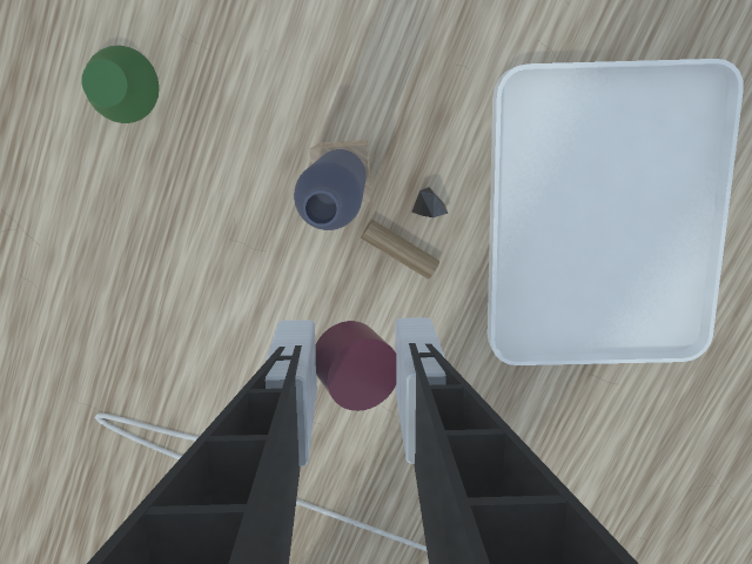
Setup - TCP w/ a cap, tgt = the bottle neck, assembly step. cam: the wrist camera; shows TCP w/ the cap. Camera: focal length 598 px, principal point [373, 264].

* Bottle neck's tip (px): [321, 208]
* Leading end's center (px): [346, 354]
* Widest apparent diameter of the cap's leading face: 72 px
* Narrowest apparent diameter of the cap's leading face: 62 px
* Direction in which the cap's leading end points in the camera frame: [-0.37, -0.25, 0.89]
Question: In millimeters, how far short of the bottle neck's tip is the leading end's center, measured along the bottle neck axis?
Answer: Unclear when looking along the axis: about 40 to 61 mm. A look from the side would help.
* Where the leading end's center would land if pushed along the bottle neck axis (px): [353, 300]
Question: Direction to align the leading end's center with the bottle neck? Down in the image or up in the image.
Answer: Up
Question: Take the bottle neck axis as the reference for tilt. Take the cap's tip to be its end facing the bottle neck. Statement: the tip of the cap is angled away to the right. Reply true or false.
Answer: false
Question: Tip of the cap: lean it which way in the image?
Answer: Right
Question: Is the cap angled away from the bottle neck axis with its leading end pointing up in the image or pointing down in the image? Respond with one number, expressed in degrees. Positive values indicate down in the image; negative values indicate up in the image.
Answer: -1.1
